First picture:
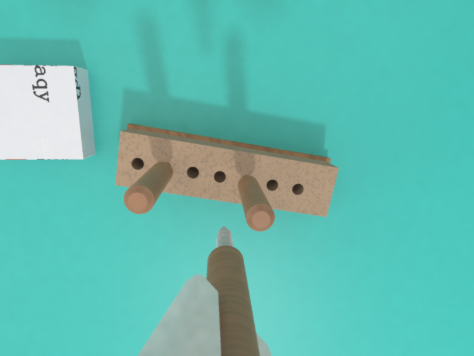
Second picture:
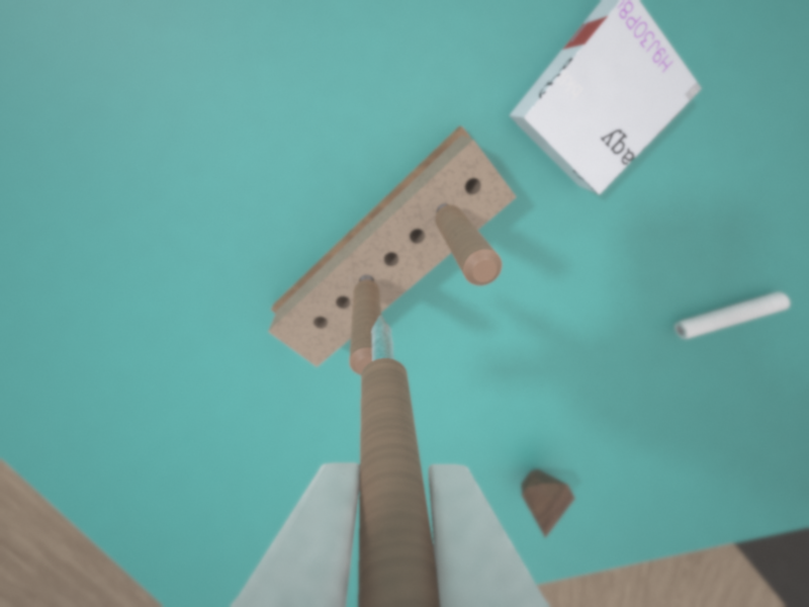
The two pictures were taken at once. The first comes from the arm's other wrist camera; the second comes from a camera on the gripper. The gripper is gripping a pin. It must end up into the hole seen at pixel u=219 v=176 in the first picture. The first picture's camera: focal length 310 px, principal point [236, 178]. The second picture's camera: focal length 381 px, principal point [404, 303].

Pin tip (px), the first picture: [223, 226]
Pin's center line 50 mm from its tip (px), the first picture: [228, 321]
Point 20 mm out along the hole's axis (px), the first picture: [220, 186]
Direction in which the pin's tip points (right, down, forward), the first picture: [-0.06, -0.22, 0.97]
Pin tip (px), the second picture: [380, 316]
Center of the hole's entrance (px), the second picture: [391, 259]
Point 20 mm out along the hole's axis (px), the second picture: [394, 280]
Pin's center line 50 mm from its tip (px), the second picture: [390, 473]
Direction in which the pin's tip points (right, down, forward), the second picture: [-0.09, -0.48, 0.88]
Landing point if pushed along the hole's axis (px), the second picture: [375, 251]
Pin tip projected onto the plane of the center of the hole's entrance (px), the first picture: [221, 189]
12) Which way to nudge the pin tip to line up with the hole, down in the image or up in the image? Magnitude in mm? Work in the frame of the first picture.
Up, 6.9 mm
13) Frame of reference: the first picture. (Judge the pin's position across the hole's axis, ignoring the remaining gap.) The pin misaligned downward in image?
Yes
